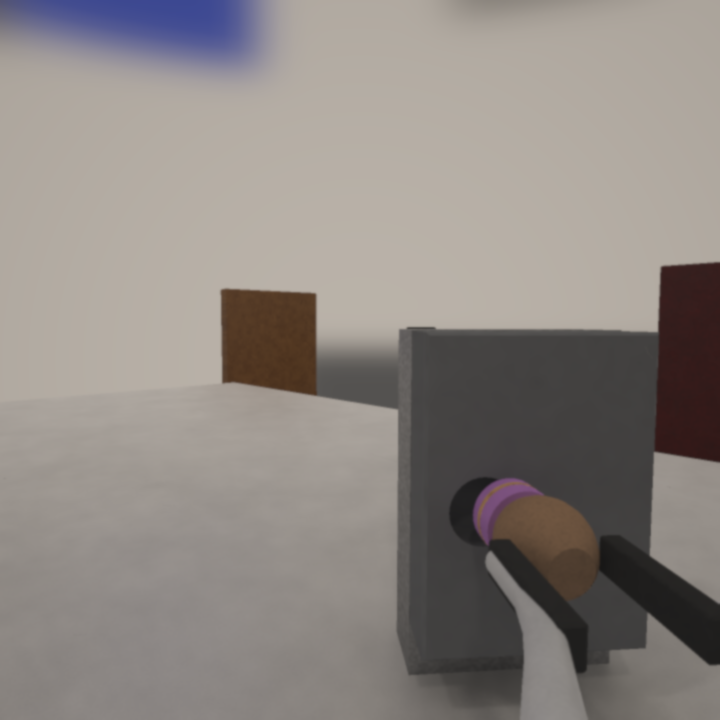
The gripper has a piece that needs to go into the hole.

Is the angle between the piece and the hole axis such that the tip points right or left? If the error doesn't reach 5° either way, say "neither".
neither
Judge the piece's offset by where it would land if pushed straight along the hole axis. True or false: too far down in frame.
False
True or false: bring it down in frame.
True
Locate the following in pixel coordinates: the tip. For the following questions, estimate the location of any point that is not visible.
(501, 507)
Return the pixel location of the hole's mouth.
(484, 512)
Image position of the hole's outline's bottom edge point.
(483, 546)
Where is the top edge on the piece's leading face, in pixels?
(501, 481)
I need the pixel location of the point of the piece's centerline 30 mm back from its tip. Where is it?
(551, 553)
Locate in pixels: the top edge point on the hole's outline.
(484, 477)
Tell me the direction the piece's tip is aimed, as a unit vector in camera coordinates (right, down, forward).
[-0.11, -0.07, 0.99]
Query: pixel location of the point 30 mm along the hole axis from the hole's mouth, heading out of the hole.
(527, 559)
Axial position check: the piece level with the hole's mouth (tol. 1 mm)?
yes
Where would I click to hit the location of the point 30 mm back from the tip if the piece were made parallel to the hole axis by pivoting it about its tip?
(548, 553)
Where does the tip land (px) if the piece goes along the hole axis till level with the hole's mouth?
(500, 506)
